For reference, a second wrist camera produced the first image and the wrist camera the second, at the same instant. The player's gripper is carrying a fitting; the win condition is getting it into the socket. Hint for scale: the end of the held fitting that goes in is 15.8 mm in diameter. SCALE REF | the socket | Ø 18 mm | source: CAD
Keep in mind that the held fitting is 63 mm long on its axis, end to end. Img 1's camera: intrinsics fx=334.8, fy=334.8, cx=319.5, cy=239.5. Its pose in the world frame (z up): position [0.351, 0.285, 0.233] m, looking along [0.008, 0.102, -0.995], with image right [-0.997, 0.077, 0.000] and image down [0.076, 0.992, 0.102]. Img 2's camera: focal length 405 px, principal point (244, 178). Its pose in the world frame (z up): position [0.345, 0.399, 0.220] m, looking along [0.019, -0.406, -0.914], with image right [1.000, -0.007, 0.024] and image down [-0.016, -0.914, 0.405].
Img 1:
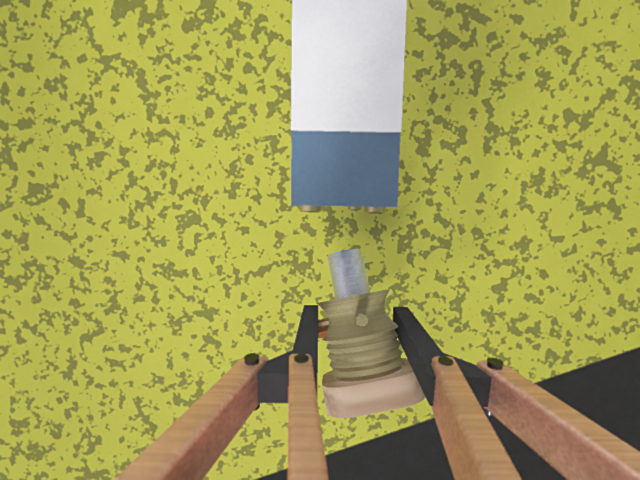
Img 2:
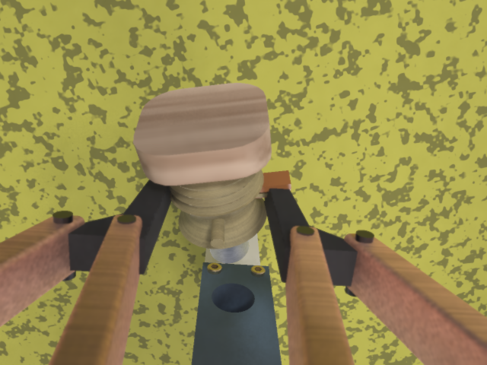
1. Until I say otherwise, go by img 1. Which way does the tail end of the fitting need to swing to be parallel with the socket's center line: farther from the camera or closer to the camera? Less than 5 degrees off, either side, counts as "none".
Farther
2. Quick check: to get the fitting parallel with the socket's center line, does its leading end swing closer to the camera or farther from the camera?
Closer
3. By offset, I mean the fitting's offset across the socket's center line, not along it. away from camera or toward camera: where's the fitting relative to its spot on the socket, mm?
away from camera, 4.5 mm
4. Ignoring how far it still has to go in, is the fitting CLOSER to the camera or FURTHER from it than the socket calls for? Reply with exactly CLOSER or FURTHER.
FURTHER
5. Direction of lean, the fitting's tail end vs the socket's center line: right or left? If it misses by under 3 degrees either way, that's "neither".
Right
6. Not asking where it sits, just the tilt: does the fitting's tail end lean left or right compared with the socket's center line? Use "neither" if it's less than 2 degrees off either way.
Right
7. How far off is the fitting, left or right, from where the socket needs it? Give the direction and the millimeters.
2.7 mm right
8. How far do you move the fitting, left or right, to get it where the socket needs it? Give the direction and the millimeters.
2.7 mm left
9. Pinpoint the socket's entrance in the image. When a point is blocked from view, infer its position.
(339, 206)
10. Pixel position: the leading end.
(343, 252)
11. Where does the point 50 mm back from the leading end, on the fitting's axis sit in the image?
(367, 366)
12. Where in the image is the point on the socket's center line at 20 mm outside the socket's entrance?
(337, 251)
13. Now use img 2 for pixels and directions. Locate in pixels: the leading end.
(229, 248)
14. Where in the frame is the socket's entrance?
(233, 297)
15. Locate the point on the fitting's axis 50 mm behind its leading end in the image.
(209, 148)
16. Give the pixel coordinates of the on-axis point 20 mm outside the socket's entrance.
(237, 257)
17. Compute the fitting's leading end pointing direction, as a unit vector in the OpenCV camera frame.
[0.11, 0.76, 0.64]
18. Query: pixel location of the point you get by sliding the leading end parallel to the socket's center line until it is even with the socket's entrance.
(226, 290)
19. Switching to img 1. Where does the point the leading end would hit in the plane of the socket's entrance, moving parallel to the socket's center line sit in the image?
(345, 206)
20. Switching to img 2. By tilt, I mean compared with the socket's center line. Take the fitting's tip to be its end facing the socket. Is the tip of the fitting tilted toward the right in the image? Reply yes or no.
yes
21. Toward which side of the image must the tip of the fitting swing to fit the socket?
Left
